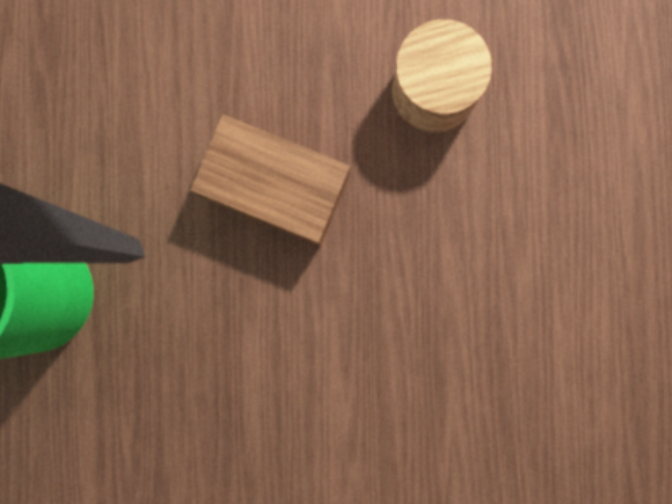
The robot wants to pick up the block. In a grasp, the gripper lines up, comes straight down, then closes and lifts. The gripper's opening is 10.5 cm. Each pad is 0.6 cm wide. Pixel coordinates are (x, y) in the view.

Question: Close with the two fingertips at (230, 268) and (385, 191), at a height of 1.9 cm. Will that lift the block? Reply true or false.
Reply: false
